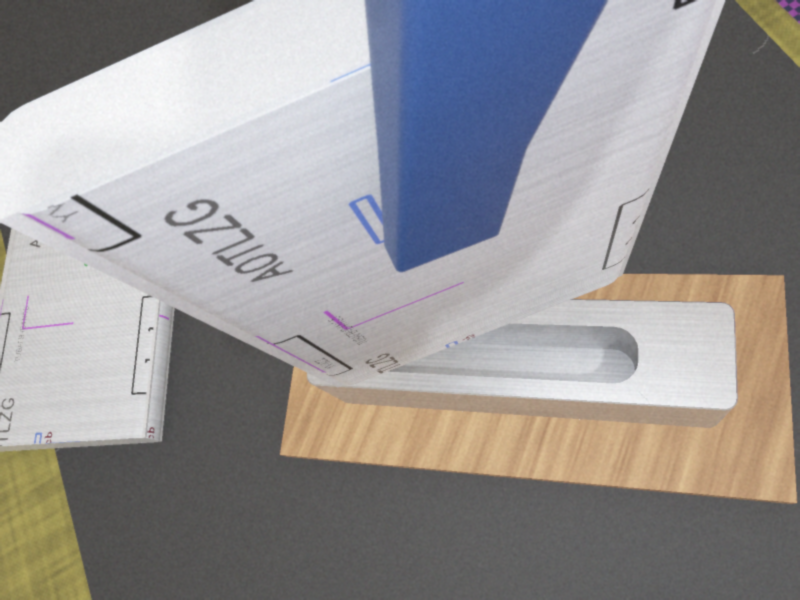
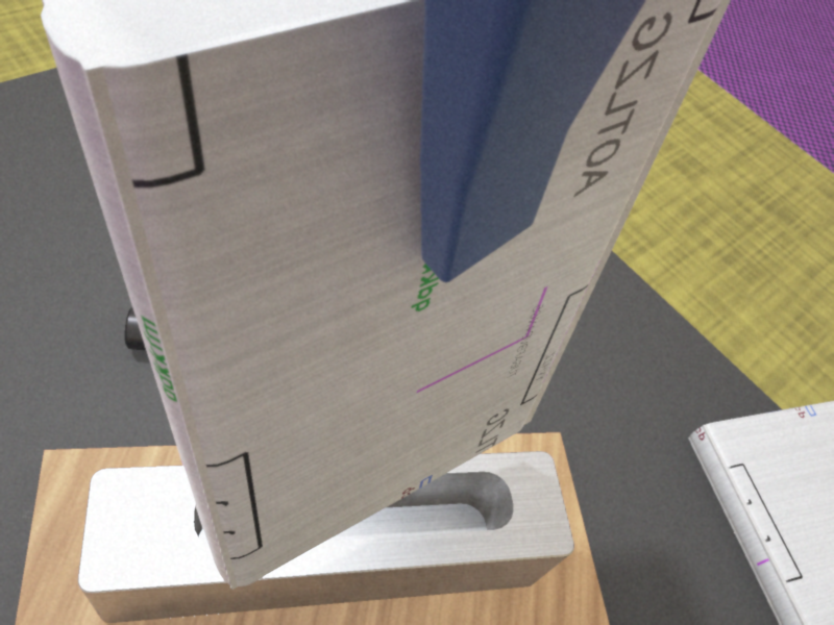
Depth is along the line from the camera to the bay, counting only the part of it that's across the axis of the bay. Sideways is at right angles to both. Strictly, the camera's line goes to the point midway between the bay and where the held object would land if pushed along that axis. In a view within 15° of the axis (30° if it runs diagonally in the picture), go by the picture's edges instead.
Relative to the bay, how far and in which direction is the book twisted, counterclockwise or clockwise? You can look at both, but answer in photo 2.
It's twisted 25° counterclockwise.
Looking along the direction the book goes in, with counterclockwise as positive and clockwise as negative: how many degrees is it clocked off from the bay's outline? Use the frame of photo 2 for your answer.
25°
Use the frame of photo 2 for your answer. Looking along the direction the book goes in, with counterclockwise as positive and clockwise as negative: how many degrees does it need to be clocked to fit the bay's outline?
-25°
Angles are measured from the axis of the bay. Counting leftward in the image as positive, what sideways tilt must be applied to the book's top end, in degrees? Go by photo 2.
-6°
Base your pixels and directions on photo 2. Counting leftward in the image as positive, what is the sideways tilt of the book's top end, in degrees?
6°
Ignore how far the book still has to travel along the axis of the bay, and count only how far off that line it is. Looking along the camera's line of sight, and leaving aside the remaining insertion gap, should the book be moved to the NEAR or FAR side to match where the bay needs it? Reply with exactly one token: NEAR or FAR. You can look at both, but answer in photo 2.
FAR
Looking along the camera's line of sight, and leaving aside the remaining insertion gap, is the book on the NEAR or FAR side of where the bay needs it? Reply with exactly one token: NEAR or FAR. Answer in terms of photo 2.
NEAR
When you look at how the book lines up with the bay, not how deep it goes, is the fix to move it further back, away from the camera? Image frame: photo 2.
Yes
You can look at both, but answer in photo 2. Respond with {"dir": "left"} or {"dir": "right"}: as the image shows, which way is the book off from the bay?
{"dir": "right"}
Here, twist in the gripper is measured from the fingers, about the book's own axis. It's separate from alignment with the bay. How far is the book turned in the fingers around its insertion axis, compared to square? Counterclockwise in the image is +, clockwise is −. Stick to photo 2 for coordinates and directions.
-5°
